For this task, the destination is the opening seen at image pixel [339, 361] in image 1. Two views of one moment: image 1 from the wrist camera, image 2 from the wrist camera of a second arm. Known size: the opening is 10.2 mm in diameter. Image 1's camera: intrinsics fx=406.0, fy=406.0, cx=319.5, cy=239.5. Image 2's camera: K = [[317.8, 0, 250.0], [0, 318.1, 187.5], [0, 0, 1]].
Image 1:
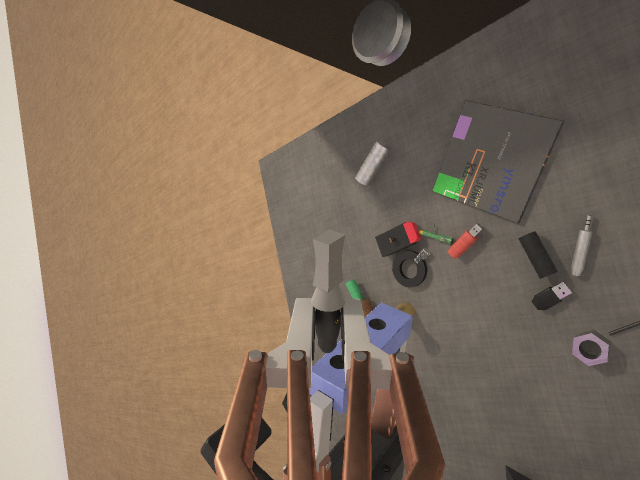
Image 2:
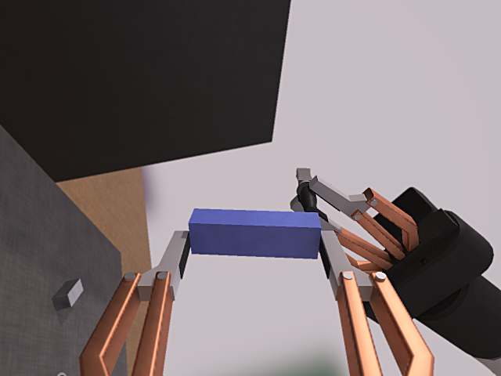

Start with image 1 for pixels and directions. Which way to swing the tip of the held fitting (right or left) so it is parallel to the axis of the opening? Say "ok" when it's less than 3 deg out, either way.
ok
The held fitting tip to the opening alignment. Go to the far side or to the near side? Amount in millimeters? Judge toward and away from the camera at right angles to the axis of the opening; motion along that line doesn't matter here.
Far side, 12.0 mm
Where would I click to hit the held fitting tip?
(327, 348)
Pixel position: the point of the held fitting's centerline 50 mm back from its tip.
(328, 256)
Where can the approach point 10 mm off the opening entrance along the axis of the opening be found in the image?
(339, 347)
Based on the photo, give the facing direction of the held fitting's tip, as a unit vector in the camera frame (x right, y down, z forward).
[-0.01, 0.89, 0.46]
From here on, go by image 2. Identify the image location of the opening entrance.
(291, 224)
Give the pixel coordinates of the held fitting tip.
(310, 210)
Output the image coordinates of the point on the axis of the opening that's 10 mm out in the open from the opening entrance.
(291, 215)
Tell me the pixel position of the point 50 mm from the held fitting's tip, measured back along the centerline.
(304, 177)
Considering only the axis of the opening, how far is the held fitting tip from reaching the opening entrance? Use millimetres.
19.4 mm
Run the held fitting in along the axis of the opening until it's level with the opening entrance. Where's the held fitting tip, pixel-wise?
(313, 227)
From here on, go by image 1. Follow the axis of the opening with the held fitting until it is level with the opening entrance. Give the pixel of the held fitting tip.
(326, 379)
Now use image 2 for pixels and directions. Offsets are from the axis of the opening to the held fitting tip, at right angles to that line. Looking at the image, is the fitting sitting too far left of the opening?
No
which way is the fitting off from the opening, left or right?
right
